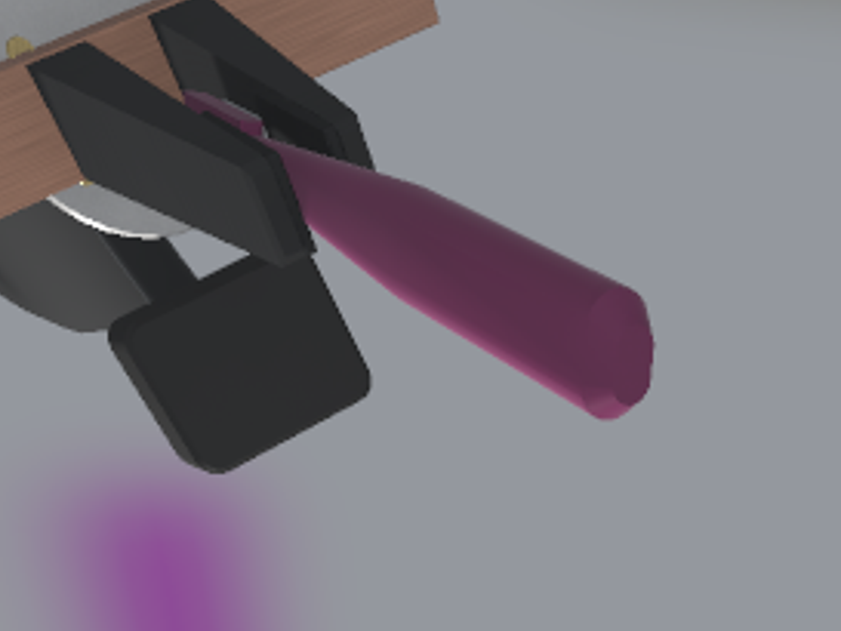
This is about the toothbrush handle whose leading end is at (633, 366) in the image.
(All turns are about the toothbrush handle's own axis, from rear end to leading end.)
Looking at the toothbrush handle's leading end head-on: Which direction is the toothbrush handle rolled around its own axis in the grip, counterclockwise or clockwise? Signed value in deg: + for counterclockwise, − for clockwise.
-21
